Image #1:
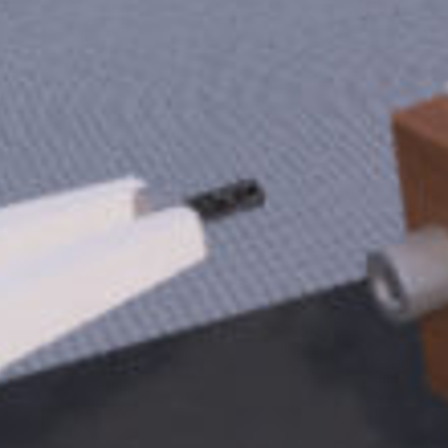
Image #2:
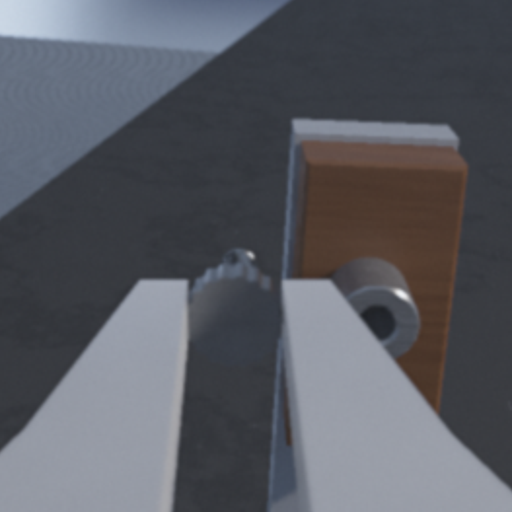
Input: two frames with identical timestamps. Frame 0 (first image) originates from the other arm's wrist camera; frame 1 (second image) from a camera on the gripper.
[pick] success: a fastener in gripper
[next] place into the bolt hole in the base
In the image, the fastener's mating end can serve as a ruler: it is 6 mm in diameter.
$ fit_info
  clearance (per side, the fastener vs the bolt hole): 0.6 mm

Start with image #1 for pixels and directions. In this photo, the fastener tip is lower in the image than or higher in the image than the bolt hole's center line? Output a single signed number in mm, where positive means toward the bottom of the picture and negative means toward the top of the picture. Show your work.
Tip at (257, 191), bolt hole at (386, 286)
Gap along the axis ≈ 10.4 mm
Pushed straight in, it lands at (304, 174)
Its miss has a component of 135.0 px toward the top of the picture
Scale that way ≈ 5.27 px/mm
Offset = 135.0 / 5.27 = 25.6 mm
So: -25.6
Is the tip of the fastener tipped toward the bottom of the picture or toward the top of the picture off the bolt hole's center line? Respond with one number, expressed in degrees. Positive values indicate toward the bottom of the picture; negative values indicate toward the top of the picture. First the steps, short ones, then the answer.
Tip at (257, 191)
10 mm back along its center line: (210, 206)
If it were straight, that would be at (211, 208)
The difference has a component of 2.6 px toward the top of the picture
At about 5.4 px/mm, that's 2.6 / 5.4 = 0.5 mm
Its rear end leans asin(0.5 / 10) = 3° that way, so its tip points toward the bottom of the picture
So: 3
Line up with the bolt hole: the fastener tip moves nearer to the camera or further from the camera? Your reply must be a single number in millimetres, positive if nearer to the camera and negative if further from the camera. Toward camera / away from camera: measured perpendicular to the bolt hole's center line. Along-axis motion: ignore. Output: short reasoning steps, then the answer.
Image #1: tip at (257, 191), bolt hole at (386, 286)
Image #2: tip at (238, 265), bolt hole at (376, 326)
Let g be the gap along the axis, d the offset away from image #1's camera, and s the offset downward in image #1
s ≈ -25.6 mm
In image #1 it looks 15.4 mm out along the axis: 0.91 g + 0.42 d + 0.02 s = 15.4
In image #2 it looks -18.9 mm across the axis (right is positive): -0.99 d + 0.15 s = -18.9
Solving: g = 10.5 mm, d = 15.2 mm
So: 15.2
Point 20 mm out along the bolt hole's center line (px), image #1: (294, 325)
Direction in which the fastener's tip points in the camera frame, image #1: [0.81, -0.35, 0.46]
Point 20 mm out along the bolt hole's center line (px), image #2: (394, 383)
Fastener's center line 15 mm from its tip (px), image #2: (235, 301)
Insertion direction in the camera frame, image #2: [0.05, -0.28, 0.96]
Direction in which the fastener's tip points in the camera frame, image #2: [0.09, -0.25, 0.97]
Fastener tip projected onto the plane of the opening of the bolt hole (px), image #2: (238, 241)
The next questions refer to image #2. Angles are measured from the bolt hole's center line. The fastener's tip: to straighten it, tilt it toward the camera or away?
Toward, by 2°.
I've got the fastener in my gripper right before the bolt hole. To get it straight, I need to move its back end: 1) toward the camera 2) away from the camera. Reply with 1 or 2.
2
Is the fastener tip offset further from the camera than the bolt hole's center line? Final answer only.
No
